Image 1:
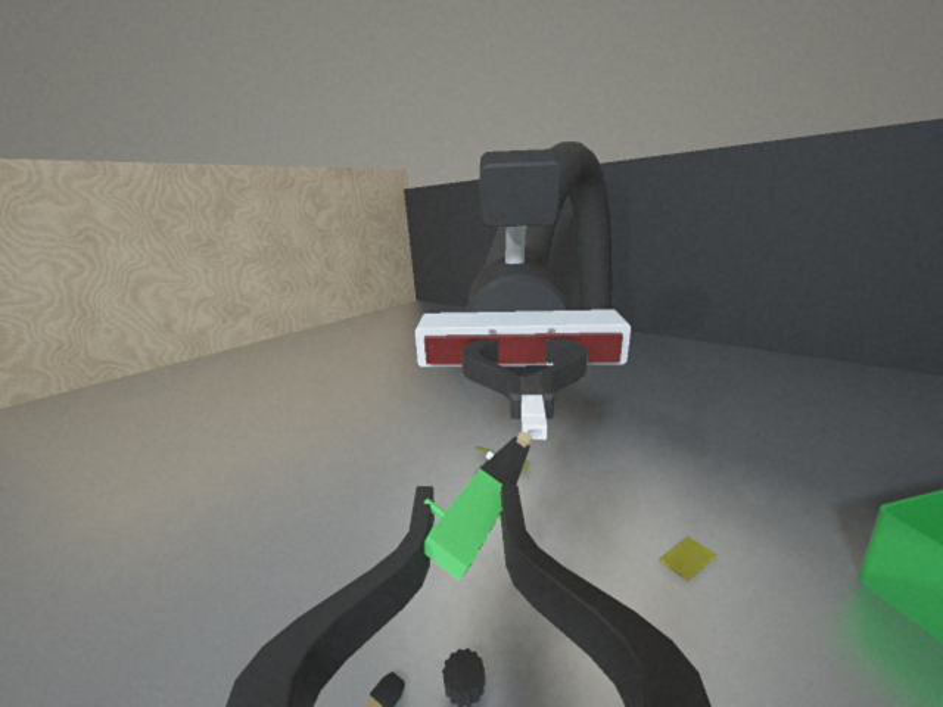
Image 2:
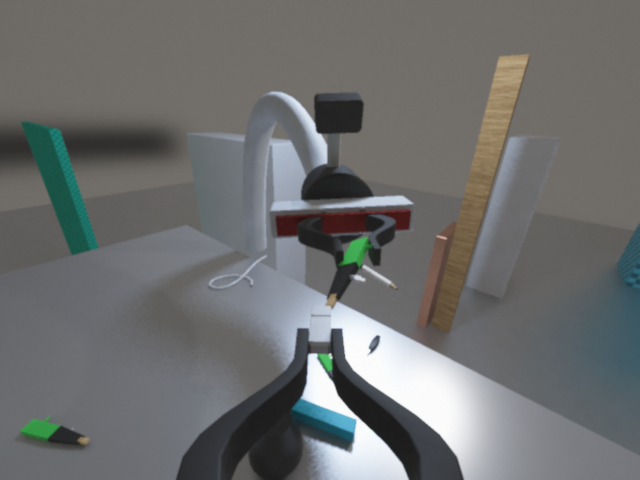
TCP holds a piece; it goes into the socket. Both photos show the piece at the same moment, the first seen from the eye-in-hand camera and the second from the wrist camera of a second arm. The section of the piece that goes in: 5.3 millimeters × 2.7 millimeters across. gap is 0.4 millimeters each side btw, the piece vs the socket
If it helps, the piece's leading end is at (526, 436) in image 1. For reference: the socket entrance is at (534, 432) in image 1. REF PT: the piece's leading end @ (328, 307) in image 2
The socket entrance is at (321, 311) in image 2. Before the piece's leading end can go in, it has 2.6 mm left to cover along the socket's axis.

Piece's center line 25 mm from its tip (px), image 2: (343, 278)
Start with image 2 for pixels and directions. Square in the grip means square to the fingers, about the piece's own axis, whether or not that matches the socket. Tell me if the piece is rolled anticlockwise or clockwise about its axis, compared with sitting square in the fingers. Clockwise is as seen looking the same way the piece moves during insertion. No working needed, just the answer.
Clockwise
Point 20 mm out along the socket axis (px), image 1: (538, 465)
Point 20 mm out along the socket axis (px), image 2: (322, 289)
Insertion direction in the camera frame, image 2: [-0.04, 0.36, -0.93]
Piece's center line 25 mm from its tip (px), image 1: (504, 467)
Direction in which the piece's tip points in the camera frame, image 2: [-0.35, 0.46, -0.81]
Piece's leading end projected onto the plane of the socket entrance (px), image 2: (328, 311)
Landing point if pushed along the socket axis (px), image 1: (526, 432)
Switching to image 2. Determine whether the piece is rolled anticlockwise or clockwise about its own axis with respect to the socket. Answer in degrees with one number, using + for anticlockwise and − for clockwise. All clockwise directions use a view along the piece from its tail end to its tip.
-27
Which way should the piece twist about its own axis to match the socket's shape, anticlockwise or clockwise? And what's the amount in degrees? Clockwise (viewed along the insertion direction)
27° anticlockwise
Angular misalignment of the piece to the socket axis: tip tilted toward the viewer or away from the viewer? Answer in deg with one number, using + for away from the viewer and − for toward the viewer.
9
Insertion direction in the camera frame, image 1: [0.08, -0.39, 0.92]
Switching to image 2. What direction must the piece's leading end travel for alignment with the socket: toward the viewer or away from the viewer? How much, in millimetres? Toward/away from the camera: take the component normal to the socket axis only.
0.2 mm away
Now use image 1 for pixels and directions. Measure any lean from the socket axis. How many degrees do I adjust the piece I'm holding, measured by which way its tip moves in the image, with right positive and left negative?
-18°
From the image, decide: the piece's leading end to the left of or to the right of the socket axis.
Left
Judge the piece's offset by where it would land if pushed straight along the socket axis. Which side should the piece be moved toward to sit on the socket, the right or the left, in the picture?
right
